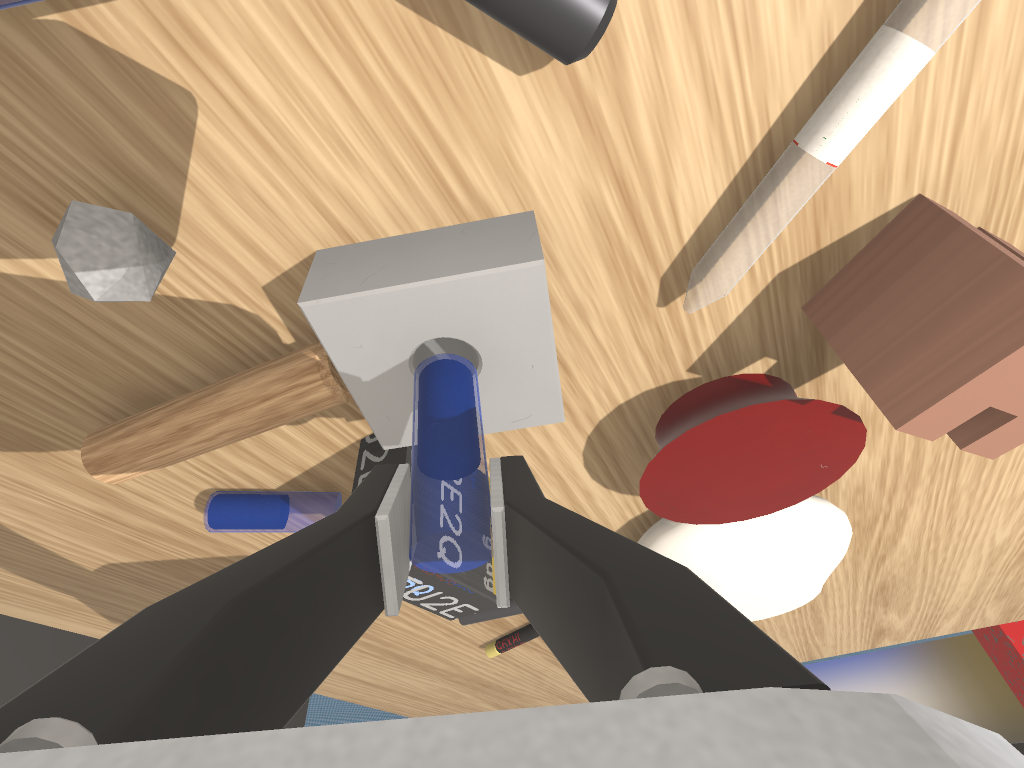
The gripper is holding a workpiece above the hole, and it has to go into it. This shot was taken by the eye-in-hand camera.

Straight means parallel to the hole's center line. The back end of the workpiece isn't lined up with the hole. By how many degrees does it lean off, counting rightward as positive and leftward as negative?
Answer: +2.6°

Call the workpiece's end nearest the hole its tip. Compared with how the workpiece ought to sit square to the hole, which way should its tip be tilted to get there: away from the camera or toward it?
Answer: Toward it
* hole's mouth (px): x=445, y=364
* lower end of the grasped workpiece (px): x=445, y=374
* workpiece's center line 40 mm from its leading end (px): x=452, y=534
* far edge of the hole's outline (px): x=445, y=387
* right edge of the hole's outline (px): x=479, y=365
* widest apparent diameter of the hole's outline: 67 px
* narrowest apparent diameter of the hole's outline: 47 px
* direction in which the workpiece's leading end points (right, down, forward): [-0.12, -0.68, 0.73]
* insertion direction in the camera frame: [-0.07, -0.71, 0.70]
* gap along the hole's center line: 2.7 mm
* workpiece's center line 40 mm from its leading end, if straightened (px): x=441, y=539
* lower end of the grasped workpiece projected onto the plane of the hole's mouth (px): x=446, y=366
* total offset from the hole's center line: 0.5 mm
